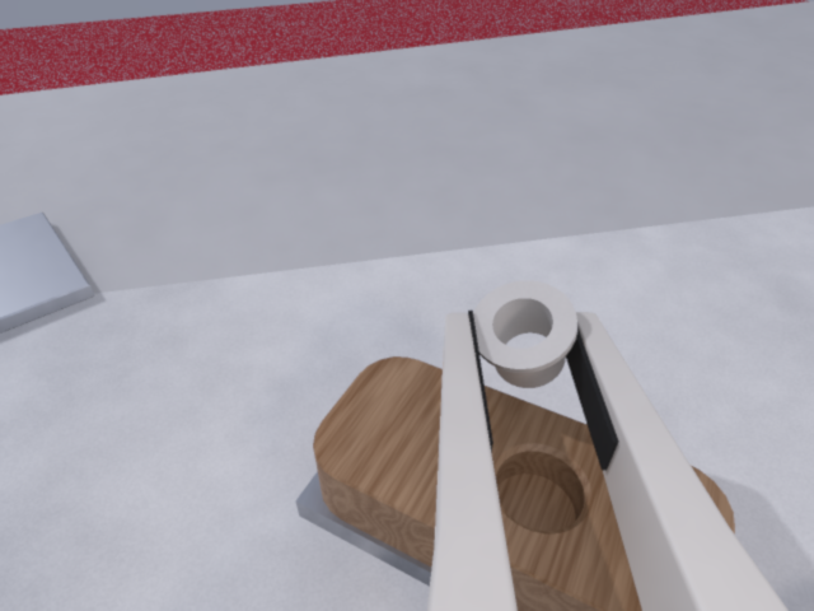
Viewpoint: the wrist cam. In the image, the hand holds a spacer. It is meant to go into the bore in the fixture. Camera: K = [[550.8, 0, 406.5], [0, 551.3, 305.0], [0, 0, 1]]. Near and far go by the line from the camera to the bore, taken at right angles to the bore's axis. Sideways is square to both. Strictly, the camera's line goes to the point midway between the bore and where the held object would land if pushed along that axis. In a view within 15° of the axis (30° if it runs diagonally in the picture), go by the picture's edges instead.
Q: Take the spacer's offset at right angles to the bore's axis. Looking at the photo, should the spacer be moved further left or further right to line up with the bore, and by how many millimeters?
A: Further right, 10 mm
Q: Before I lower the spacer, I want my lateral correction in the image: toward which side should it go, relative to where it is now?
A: The right.
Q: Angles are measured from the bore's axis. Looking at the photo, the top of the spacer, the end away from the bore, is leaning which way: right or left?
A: left
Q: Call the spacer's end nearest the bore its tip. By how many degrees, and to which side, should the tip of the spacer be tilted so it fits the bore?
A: 10.3° to the left
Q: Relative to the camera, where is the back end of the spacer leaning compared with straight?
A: Toward the camera
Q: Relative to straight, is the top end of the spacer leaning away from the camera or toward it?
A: It leans 17.8 degrees toward the camera.
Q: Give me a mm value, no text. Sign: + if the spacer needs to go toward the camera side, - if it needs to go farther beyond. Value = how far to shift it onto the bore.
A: 34
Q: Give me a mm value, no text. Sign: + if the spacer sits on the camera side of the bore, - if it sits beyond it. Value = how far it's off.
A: -34
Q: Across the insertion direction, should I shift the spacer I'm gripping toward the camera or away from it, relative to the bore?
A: I should shift it toward the camera.
